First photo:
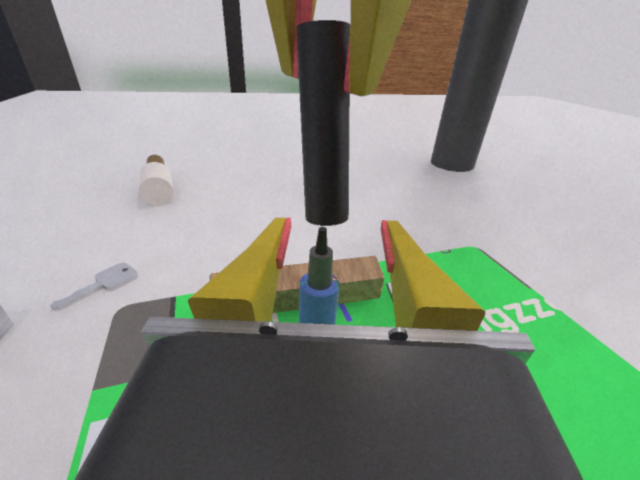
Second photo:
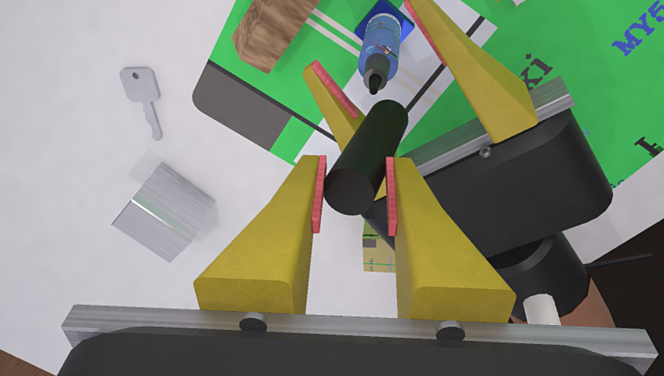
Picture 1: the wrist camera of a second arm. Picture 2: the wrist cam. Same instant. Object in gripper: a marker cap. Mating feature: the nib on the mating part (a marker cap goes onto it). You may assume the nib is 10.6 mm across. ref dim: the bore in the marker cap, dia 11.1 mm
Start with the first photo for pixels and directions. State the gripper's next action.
Swing the marker cap's tail end 5 degrees to the right and 9 degrees toward the viewer, pivoting on its leading end. Shift the marker cap 1.3 mm to the left and 9.0 mm away from the viewer. Then slide it straight on.
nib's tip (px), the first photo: (322, 228)
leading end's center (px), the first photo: (327, 218)
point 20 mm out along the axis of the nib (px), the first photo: (325, 179)
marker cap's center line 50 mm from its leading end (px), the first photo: (323, 50)
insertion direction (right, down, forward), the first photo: [-0.05, 0.84, 0.54]
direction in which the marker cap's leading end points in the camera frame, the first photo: [0.03, 0.92, 0.39]
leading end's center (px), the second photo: (388, 118)
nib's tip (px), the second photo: (373, 91)
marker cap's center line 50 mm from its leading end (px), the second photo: (353, 182)
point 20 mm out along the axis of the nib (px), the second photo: (369, 114)
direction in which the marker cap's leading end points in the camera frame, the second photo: [0.30, -0.48, 0.82]
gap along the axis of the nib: 9.5 mm
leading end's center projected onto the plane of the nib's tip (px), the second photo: (389, 107)
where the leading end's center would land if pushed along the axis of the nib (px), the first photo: (325, 241)
